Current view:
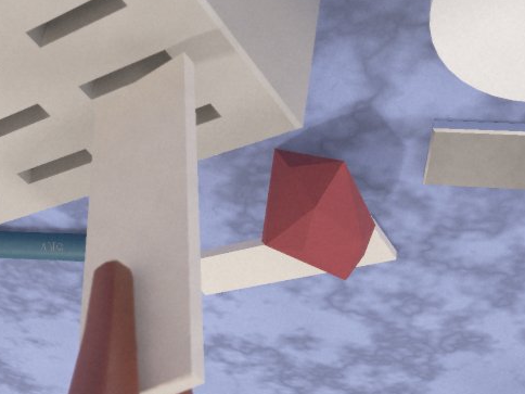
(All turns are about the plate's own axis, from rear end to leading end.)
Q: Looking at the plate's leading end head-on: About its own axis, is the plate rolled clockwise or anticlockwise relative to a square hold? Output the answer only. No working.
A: anticlockwise

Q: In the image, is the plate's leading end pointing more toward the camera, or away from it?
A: away

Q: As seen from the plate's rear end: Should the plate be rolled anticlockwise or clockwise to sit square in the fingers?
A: anticlockwise

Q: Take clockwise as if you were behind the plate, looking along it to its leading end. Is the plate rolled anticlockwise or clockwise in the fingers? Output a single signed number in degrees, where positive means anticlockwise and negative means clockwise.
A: -7

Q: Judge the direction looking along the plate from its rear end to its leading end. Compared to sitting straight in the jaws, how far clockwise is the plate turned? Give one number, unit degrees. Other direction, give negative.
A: +7
